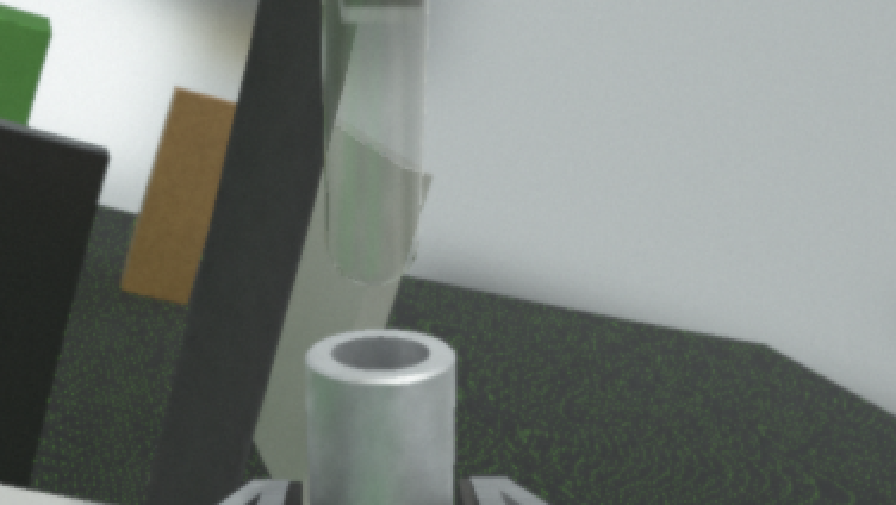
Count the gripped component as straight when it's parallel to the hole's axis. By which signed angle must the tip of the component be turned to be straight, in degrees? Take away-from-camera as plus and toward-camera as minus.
-21°
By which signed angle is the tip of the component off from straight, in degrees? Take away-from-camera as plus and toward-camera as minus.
+21°
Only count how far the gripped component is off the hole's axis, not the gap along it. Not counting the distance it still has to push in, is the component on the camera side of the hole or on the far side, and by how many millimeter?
On the camera side, 11.4 mm.
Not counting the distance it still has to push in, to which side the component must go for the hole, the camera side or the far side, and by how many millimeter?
To the far side, 11.4 mm.
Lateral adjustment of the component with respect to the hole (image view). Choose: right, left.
Right
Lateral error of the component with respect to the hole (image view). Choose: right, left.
Left
